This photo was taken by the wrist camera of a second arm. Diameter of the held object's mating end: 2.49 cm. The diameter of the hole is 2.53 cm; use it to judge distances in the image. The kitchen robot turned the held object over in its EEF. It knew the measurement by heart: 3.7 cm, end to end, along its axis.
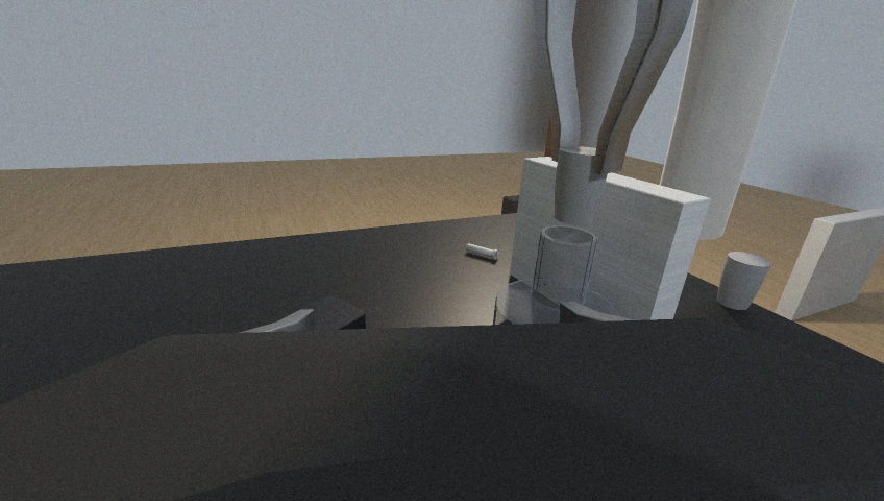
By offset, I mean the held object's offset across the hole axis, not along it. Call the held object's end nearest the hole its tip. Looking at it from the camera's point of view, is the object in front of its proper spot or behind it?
behind
